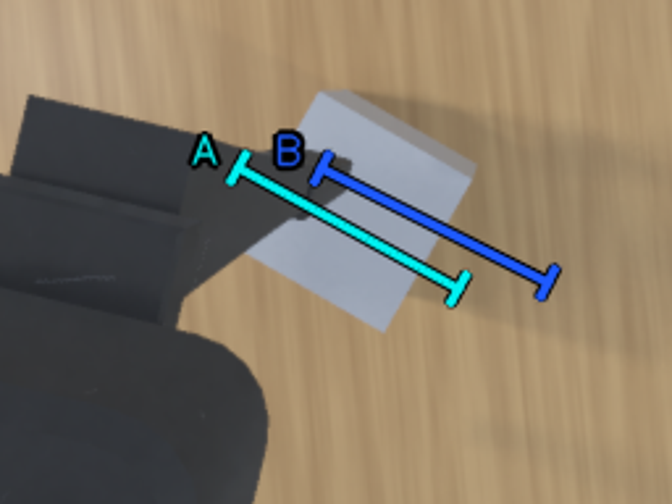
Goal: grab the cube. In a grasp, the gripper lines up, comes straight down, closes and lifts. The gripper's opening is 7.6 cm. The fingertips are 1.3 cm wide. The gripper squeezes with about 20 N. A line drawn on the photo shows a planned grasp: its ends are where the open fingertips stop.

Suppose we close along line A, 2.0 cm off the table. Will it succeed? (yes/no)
yes
